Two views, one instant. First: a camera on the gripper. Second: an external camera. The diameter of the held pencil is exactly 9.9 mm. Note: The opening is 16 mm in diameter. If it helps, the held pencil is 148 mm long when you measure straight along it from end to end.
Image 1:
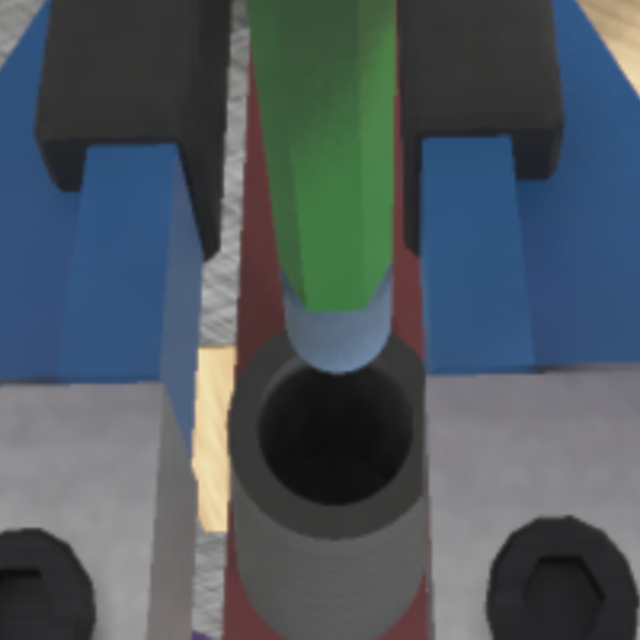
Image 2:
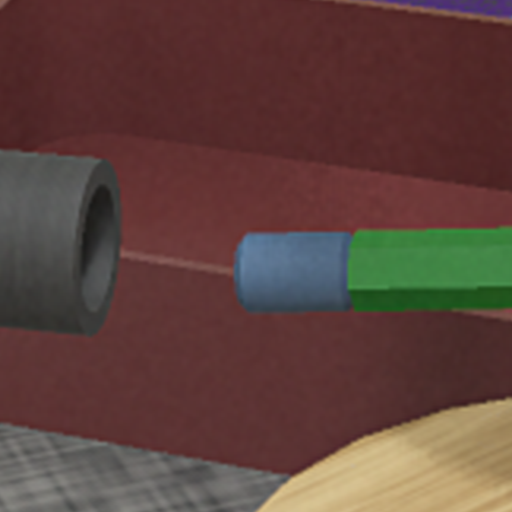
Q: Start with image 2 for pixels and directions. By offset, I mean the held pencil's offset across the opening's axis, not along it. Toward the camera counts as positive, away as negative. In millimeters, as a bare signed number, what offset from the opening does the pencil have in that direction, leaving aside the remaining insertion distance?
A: -0.7

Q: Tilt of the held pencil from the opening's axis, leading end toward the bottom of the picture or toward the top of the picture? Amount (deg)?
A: 6° down

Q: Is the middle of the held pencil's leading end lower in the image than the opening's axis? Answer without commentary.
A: Yes

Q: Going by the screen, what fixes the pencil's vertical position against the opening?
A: Bring it higher
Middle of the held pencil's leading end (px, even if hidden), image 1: (338, 321)
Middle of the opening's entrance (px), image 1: (335, 422)
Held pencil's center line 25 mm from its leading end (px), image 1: (332, 214)
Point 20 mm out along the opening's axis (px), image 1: (338, 333)
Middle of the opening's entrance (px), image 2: (98, 248)
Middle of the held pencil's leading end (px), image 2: (241, 273)
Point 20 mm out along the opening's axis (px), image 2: (249, 262)
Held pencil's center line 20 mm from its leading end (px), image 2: (396, 270)
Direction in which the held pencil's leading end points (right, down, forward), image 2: [-0.96, -0.04, 0.26]
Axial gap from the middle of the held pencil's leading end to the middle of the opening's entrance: 19.0 mm
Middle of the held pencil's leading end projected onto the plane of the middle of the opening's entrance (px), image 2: (98, 260)
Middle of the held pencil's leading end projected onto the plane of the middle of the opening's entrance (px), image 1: (336, 406)
